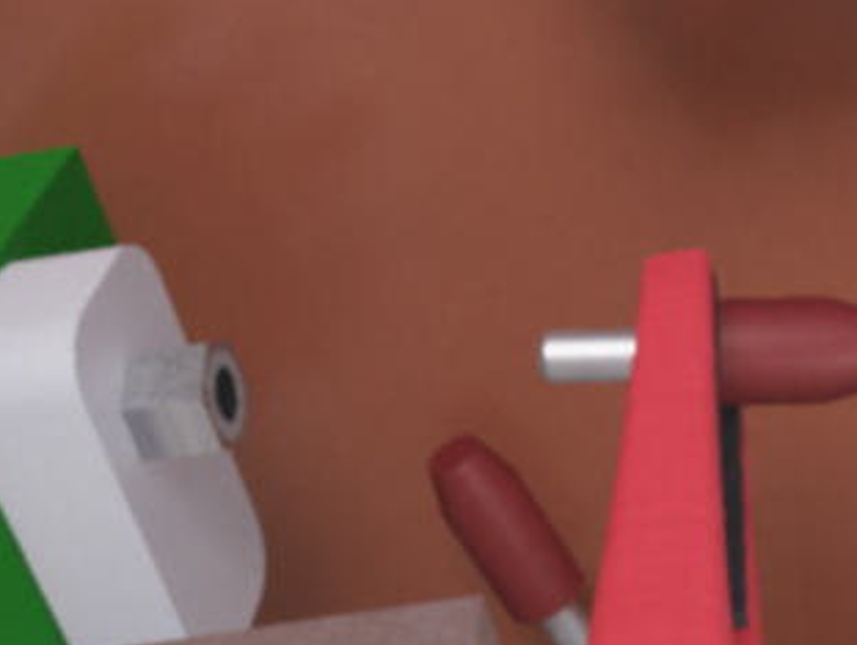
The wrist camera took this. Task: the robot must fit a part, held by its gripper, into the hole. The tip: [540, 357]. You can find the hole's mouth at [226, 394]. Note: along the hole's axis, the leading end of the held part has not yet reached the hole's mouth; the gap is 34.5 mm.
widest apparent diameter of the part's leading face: 37 px
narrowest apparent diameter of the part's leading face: 4 px
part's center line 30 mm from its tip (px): [829, 349]
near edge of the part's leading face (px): [538, 357]
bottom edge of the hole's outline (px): [230, 422]
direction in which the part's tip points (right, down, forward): [-1.00, 0.02, 0.02]
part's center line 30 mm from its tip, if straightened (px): [827, 317]
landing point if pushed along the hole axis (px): [226, 400]
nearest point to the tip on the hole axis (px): [540, 351]
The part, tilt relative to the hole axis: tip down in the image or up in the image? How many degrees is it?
up, 6°
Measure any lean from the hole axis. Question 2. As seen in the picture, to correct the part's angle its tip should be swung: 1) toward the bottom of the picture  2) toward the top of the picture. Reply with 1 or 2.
1
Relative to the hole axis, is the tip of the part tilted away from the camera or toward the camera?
toward
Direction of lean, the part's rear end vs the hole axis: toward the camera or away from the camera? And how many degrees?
away, 7°
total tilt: 9°
